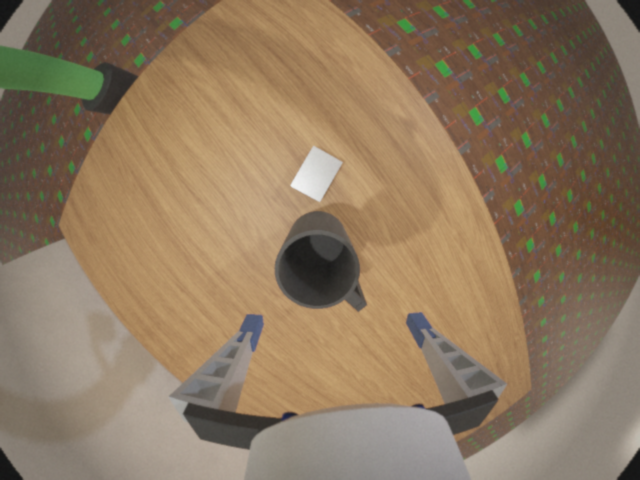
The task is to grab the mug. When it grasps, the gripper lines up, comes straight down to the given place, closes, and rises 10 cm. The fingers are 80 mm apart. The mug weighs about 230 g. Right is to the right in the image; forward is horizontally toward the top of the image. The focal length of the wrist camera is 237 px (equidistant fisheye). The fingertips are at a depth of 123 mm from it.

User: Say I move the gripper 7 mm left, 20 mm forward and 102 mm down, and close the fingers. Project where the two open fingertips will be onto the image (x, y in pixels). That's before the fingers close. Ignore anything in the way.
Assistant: (278, 237) and (365, 238)

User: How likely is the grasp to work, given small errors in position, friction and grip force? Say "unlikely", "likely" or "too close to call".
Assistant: too close to call
